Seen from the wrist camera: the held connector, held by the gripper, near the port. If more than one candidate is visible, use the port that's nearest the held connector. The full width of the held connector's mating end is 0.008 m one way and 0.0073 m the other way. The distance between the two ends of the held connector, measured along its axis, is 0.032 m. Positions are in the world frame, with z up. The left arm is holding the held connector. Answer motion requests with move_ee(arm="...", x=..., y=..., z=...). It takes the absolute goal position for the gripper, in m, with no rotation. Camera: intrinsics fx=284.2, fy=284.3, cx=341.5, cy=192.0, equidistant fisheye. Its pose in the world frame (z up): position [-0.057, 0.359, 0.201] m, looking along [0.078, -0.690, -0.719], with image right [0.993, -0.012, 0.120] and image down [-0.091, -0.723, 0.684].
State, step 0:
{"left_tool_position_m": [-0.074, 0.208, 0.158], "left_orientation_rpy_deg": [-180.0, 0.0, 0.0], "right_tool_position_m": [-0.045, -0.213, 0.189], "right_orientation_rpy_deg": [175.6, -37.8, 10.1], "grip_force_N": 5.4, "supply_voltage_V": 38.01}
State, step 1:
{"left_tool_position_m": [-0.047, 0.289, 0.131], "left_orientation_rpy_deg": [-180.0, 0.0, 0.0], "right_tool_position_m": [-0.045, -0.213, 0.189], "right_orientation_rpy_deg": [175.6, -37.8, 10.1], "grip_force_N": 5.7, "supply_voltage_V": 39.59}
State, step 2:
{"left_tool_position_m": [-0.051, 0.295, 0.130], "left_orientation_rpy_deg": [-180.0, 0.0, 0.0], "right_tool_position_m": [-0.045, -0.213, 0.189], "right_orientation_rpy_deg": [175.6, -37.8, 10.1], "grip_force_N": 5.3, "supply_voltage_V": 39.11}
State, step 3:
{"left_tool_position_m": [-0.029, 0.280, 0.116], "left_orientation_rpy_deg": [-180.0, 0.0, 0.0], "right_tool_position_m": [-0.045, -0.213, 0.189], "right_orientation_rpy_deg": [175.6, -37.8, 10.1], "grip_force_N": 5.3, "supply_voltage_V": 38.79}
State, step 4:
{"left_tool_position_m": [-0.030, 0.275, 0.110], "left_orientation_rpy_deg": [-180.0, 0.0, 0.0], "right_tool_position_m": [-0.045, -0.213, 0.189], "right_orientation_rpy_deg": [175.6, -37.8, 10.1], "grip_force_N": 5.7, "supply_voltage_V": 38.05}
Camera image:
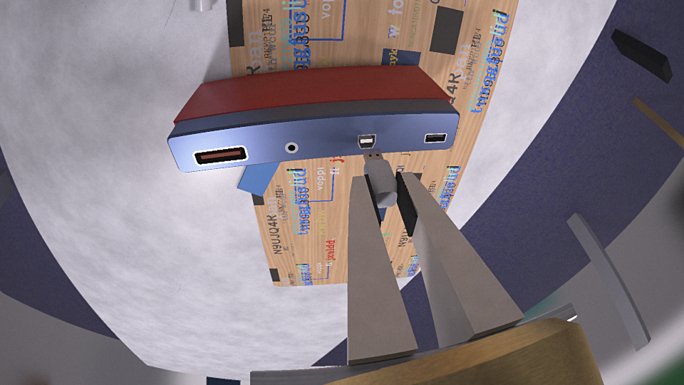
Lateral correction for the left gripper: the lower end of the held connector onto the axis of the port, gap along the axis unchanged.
move_ee(arm="left", x=-0.030, y=0.275, z=0.110)
